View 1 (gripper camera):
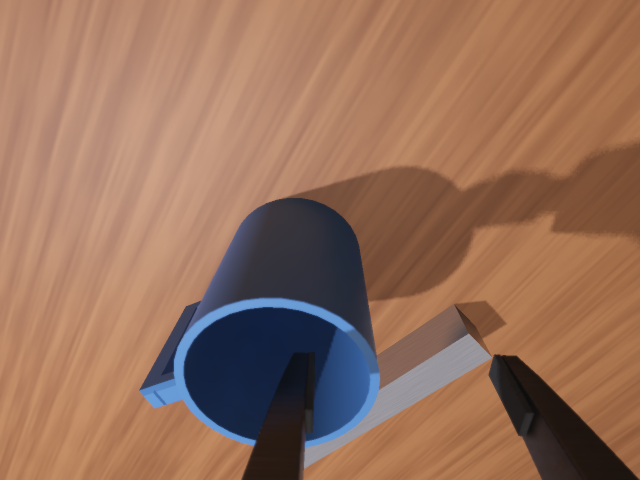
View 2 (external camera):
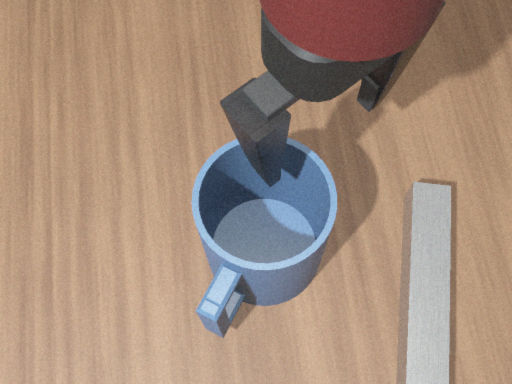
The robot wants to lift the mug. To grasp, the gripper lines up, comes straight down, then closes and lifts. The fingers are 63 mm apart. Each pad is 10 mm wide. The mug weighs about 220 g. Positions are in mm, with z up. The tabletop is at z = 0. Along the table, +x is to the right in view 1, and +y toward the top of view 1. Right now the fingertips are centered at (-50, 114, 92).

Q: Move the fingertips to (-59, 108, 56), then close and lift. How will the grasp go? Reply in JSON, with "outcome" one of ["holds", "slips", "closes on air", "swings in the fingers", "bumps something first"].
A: {"outcome": "holds"}
